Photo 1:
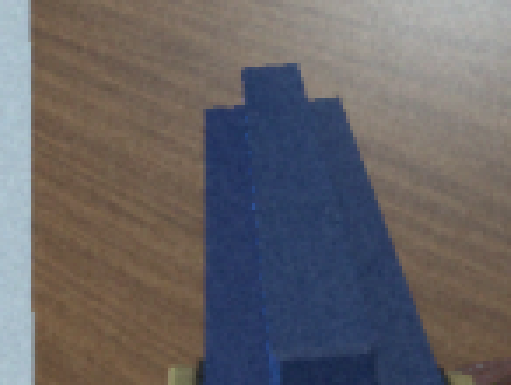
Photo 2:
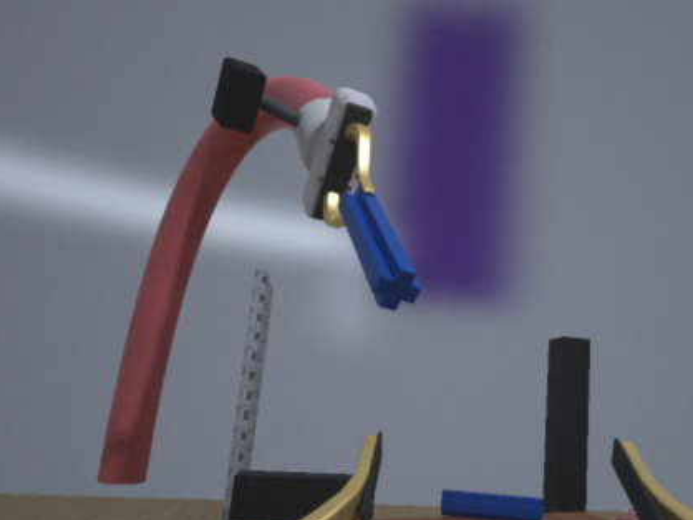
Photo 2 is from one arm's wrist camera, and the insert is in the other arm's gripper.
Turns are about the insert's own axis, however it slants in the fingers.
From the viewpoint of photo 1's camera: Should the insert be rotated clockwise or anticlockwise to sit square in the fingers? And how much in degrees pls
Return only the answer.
Clockwise, 7°
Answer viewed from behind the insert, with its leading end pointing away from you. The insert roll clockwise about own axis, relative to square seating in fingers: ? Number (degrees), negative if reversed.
-7
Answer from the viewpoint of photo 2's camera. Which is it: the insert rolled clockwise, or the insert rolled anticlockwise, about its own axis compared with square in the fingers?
Clockwise
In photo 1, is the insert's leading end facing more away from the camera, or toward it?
Away
